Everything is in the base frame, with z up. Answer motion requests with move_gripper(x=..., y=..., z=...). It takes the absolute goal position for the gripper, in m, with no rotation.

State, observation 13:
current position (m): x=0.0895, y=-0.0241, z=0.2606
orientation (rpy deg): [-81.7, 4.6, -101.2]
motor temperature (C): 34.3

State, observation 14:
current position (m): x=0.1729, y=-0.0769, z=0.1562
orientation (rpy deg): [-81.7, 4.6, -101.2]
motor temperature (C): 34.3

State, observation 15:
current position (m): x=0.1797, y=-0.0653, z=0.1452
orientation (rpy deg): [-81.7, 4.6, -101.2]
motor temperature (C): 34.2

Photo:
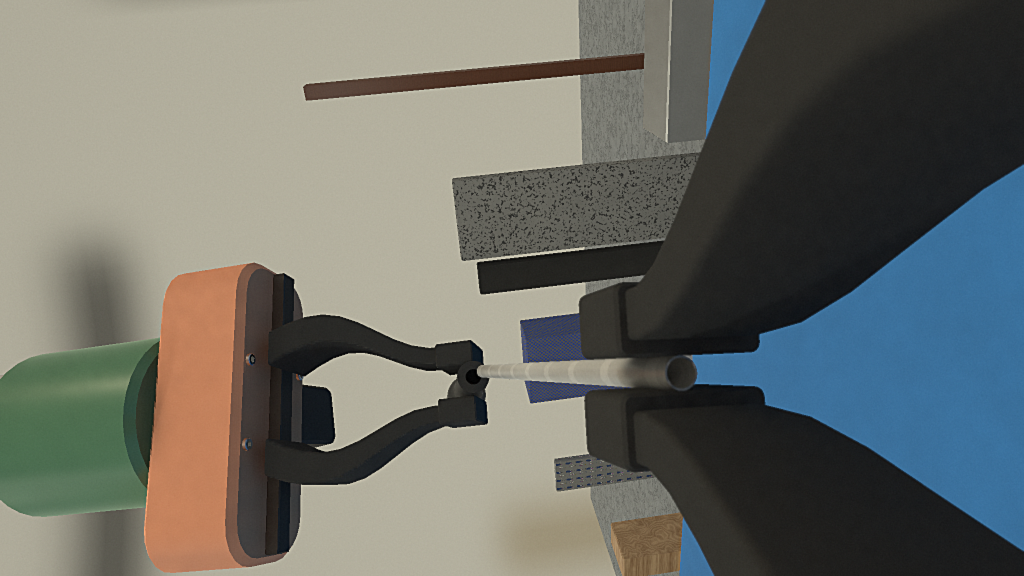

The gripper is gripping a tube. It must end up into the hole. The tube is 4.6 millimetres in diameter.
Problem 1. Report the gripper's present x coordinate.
0.1797 m

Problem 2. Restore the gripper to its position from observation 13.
move_gripper(x=0.0895, y=-0.0241, z=0.2606)

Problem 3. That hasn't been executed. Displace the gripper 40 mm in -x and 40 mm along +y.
move_gripper(x=0.1397, y=-0.0253, z=0.1452)
